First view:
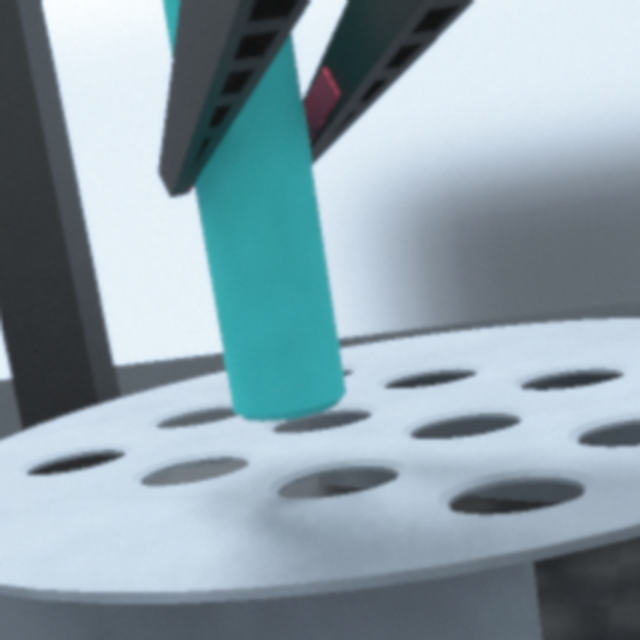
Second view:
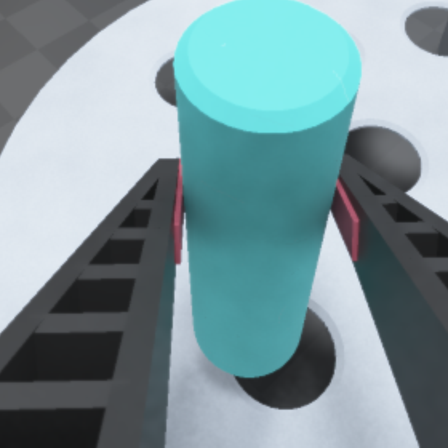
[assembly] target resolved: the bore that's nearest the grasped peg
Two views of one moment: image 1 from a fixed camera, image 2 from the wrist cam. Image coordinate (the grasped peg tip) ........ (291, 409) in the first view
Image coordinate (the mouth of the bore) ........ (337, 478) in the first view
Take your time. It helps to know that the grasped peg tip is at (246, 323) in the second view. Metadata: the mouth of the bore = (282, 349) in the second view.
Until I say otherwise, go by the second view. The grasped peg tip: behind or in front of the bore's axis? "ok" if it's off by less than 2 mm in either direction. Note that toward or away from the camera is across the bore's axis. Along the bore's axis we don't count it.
In front

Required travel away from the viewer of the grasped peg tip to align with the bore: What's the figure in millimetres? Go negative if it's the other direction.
3
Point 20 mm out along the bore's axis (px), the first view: (324, 393)
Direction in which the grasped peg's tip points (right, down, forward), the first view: [0.17, 0.94, 0.28]
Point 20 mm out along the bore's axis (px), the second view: (287, 318)
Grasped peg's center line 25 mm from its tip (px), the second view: (250, 276)
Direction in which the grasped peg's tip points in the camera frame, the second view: [0.01, 0.69, 0.73]
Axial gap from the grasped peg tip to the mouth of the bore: 19 mm
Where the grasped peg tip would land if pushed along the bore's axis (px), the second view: (244, 352)
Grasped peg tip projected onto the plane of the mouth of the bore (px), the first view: (304, 489)

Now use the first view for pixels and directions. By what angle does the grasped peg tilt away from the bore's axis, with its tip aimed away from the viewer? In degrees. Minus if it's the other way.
0
